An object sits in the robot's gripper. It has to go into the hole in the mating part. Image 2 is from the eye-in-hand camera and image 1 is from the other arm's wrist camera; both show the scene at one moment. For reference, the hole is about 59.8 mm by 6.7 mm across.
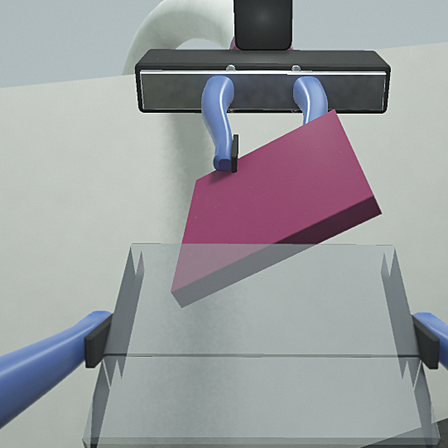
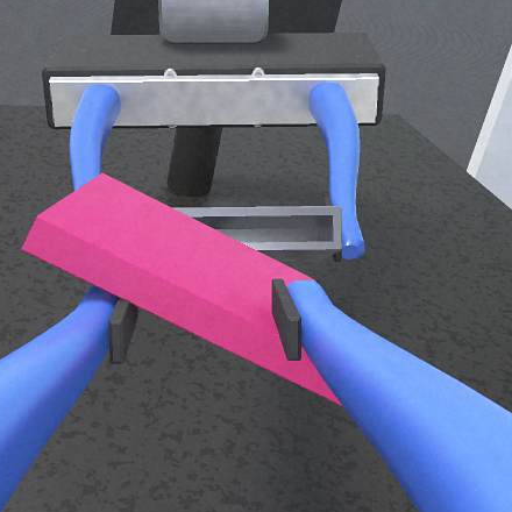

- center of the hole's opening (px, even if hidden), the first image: [263, 261]
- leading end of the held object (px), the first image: [273, 254]
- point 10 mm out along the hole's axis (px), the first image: [263, 236]
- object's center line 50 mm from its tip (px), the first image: [269, 187]
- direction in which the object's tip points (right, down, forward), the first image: [0.03, 0.49, -0.87]
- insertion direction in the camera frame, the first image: [0.01, 0.68, -0.74]
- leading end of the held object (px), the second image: [204, 237]
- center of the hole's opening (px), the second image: [215, 229]
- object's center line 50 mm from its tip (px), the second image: [205, 273]
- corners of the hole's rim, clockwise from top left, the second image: [97, 218], [332, 214], [333, 241], [97, 244]
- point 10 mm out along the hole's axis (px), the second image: [215, 225]
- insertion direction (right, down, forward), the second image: [-0.01, 0.05, 1.00]
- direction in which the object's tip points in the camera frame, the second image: [-0.03, -0.17, 0.98]
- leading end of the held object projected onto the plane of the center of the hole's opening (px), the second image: [205, 238]
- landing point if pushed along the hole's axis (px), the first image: [273, 268]
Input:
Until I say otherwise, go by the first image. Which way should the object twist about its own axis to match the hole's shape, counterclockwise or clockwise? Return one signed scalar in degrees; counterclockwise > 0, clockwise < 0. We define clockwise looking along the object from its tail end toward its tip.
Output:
28
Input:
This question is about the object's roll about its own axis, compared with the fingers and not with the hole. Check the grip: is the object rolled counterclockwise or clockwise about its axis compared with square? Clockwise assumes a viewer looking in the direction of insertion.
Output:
clockwise
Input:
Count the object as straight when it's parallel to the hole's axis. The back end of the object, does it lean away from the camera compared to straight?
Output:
Yes
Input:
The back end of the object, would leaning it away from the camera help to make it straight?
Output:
No
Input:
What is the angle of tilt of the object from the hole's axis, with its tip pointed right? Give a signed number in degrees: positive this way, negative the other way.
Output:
1
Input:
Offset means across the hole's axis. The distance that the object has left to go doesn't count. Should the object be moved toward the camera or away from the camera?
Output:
toward the camera
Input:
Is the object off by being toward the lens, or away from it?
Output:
Away from the lens, 2.3 mm.
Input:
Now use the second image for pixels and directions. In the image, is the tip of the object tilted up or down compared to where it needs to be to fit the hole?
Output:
up
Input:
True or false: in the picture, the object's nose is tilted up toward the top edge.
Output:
True
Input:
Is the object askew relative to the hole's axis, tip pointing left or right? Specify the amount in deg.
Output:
left, 1 degree
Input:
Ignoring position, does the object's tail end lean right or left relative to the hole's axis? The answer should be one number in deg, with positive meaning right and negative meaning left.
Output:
1
